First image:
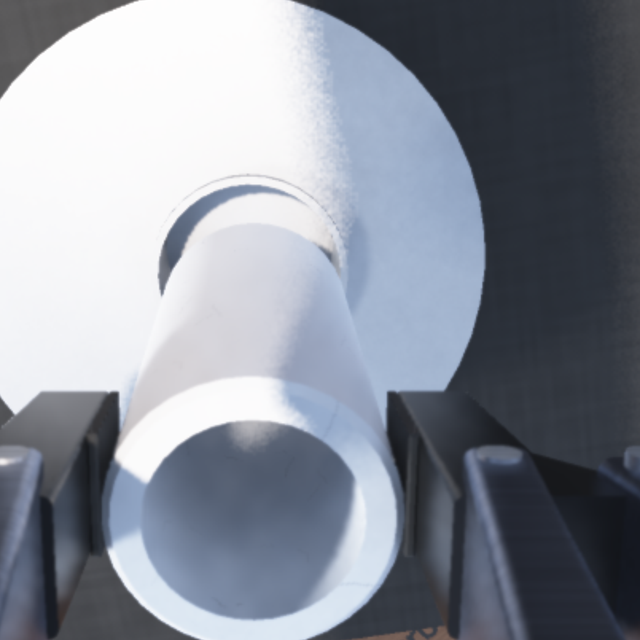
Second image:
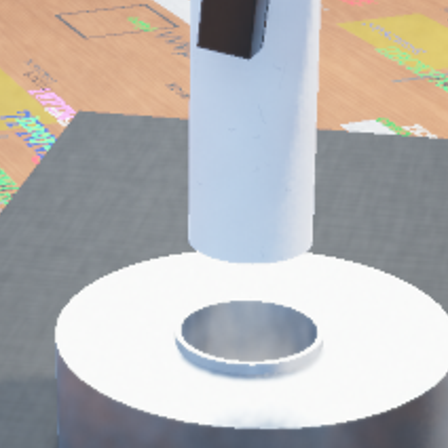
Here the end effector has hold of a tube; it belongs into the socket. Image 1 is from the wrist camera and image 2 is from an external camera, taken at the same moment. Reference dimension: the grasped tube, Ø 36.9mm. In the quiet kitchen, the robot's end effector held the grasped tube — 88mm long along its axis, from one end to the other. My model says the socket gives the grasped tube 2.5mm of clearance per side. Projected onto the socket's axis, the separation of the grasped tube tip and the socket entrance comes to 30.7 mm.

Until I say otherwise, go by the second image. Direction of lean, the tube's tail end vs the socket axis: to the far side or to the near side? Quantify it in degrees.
0°
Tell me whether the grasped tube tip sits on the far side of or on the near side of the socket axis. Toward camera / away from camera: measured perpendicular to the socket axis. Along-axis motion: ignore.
Near side
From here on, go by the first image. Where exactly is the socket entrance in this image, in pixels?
[249, 275]
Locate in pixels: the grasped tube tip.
[254, 313]
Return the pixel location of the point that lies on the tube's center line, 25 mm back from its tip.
[254, 353]
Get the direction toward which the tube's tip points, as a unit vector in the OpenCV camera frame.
[0.00, -0.35, 0.94]
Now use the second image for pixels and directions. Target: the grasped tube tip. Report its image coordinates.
[250, 239]
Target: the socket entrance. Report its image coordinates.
[249, 330]
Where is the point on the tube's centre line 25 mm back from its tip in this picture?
[252, 161]
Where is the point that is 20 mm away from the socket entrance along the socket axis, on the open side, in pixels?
[250, 270]
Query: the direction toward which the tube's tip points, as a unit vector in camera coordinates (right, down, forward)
[0.00, 0.94, 0.35]
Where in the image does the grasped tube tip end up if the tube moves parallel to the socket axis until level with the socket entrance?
[248, 331]
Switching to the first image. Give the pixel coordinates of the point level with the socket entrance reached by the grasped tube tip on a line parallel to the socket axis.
[254, 275]
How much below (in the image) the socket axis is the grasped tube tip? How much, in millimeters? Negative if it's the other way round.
-0.2
